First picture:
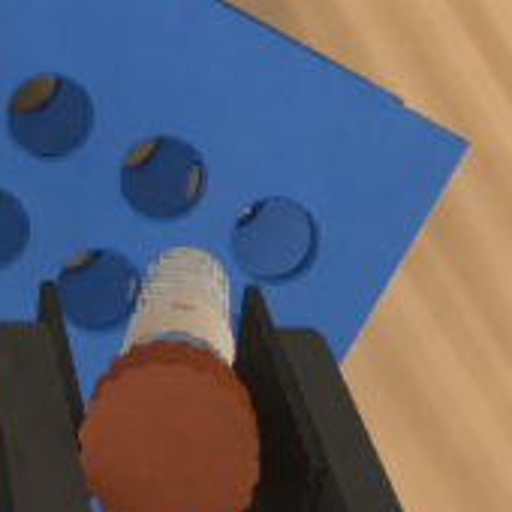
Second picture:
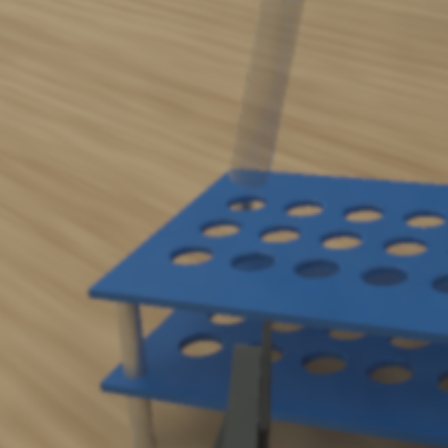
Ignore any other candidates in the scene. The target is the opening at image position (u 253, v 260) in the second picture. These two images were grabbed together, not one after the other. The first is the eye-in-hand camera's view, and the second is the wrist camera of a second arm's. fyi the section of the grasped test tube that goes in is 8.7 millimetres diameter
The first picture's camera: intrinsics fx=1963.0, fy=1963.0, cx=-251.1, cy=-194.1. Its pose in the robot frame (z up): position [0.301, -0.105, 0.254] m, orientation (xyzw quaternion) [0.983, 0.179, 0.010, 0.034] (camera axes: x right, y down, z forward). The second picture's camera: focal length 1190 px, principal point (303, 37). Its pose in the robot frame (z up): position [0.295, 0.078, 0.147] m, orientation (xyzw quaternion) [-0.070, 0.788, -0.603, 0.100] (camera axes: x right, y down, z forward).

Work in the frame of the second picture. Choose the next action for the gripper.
Swing the grasped test tube's back end 14 deg left and 11 deg away from the camera, pivoting on its tip. Move the grasped test tube 7.4 mm towards the camera. Then push it straight in.
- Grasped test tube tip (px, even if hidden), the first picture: (186, 287)
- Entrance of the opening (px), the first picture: (161, 179)
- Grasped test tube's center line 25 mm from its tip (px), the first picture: (182, 319)
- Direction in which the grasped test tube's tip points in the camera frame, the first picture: [0.23, 0.12, 0.97]
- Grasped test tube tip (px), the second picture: (247, 178)
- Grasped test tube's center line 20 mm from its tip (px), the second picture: (264, 95)
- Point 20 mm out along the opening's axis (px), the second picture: (245, 171)
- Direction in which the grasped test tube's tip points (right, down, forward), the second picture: [-0.19, 0.90, 0.40]
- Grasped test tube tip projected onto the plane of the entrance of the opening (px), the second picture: (254, 245)
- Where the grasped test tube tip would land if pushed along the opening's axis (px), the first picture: (153, 243)

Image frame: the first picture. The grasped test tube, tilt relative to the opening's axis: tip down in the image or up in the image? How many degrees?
11 deg down

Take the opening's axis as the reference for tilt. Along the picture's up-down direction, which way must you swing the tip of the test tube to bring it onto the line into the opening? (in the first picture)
Upward

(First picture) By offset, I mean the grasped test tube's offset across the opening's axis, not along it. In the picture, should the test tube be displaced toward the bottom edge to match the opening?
No

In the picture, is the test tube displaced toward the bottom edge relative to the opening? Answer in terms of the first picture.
Yes
